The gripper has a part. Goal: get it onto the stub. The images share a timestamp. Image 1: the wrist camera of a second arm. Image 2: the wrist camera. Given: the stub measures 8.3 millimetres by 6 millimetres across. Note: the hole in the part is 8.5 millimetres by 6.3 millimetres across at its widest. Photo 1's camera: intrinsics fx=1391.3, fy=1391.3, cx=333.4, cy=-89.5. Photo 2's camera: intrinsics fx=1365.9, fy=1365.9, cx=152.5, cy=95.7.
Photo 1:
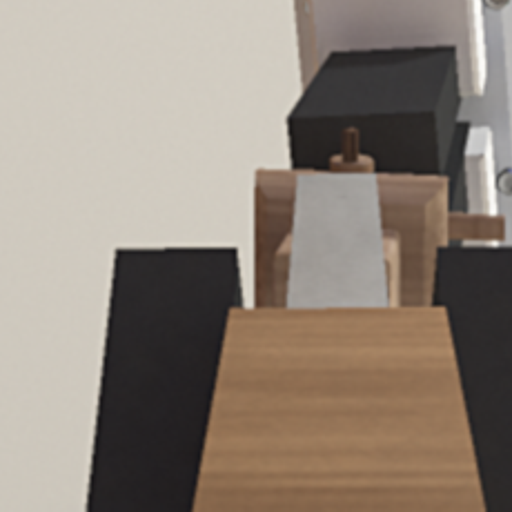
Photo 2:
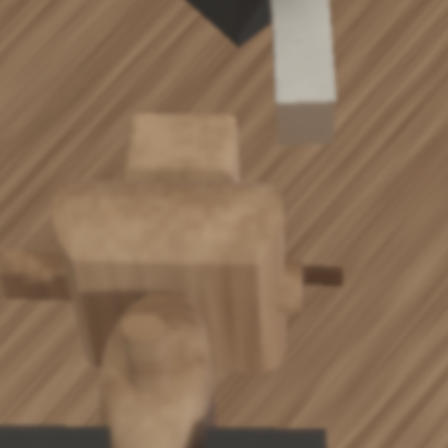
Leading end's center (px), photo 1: (330, 304)
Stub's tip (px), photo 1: (336, 201)
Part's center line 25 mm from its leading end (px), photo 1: (359, 238)
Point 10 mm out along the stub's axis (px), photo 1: (336, 172)
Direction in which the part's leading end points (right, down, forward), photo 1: [-0.14, 0.05, -0.99]
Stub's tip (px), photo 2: (306, 123)
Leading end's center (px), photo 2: (187, 152)
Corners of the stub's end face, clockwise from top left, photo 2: (277, 102), (336, 100), (333, 143), (277, 145)
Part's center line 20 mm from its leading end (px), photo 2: (172, 314)
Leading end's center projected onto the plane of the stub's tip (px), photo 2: (187, 131)
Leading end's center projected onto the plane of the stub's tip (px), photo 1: (330, 313)
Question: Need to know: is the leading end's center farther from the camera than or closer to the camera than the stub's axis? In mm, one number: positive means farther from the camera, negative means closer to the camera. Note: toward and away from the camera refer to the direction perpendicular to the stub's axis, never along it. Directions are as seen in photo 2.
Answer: 0.9
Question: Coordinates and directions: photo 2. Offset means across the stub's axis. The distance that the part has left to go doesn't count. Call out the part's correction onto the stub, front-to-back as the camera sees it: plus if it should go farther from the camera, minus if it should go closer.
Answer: -0.9 mm
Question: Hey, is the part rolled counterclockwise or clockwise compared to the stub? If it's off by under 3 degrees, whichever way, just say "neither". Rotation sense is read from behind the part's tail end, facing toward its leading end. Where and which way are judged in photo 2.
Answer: neither
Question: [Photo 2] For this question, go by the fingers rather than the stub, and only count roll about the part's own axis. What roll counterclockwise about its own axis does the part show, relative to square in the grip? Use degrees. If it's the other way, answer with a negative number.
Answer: 5.0
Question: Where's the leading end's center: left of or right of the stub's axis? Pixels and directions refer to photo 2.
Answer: Left
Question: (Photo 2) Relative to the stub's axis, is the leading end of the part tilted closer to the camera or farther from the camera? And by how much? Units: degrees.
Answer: 8.2 degrees farther
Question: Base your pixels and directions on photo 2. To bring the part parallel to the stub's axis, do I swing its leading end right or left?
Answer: Left
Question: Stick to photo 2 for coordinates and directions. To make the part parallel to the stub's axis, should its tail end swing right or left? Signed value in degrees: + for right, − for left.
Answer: 3.8
